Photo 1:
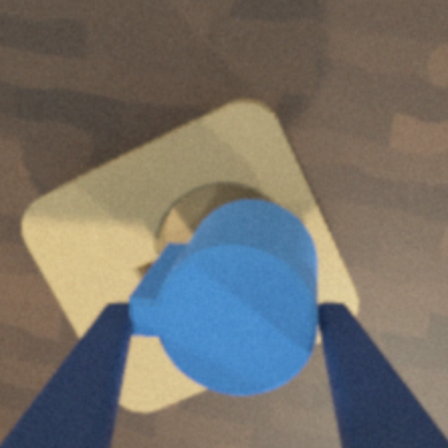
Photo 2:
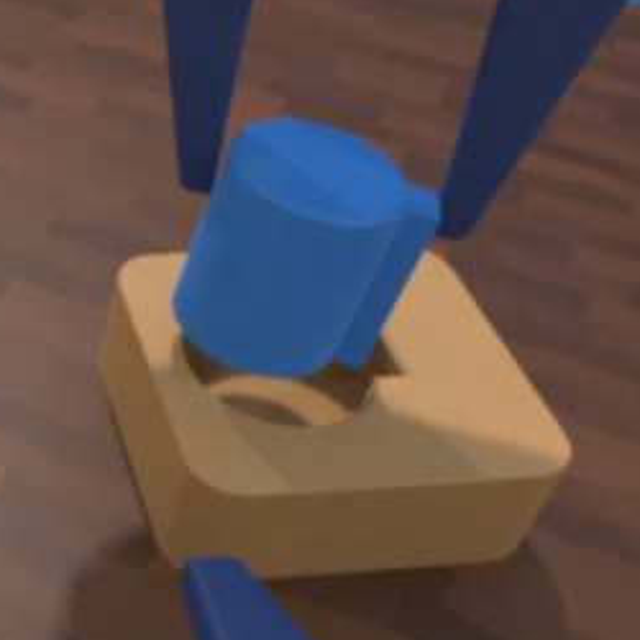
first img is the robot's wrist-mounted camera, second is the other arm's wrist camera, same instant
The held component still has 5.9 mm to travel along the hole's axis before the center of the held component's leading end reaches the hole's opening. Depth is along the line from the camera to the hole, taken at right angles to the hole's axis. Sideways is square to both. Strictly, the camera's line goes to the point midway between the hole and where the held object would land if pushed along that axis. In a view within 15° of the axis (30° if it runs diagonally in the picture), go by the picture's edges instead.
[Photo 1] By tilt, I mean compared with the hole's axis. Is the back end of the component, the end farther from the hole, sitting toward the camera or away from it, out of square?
Away from it
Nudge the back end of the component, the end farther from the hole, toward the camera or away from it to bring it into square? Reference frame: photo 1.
Toward the camera
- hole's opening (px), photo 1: (226,254)
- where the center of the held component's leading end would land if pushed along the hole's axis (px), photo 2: (243,347)
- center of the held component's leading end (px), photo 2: (251,325)
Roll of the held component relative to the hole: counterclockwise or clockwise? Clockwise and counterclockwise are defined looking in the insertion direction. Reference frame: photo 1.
clockwise
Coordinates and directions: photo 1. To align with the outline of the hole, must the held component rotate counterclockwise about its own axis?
yes
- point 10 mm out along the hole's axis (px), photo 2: (293,317)
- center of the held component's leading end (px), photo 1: (253,260)
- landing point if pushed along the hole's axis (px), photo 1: (253,253)
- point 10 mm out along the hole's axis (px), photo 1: (224,265)
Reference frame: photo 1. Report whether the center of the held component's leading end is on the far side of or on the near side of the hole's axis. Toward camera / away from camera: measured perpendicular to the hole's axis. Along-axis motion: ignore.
near side
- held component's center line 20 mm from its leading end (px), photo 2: (287,242)
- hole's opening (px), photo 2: (280,356)
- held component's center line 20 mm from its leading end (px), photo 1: (243,291)
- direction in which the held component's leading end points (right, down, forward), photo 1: [0.14, -0.28, 0.95]
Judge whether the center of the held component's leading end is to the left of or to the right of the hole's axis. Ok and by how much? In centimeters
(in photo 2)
0.70 cm left
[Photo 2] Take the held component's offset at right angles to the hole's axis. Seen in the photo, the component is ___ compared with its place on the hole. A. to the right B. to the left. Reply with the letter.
B
